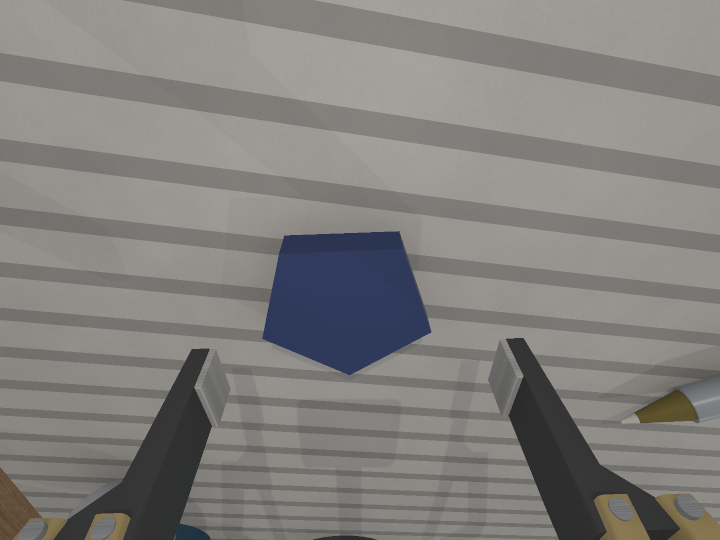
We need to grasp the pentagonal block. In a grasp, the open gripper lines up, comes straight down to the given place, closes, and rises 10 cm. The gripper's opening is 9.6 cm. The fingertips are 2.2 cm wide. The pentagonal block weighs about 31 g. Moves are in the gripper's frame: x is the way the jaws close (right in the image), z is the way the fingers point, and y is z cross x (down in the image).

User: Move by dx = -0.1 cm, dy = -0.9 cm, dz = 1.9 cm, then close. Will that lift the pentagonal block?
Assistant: Yes.

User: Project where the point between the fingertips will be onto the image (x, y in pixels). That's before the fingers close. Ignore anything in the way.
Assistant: (355, 310)

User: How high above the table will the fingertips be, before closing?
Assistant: 0.8 cm

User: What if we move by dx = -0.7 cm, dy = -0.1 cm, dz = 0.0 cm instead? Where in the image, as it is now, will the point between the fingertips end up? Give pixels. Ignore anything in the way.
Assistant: (338, 363)
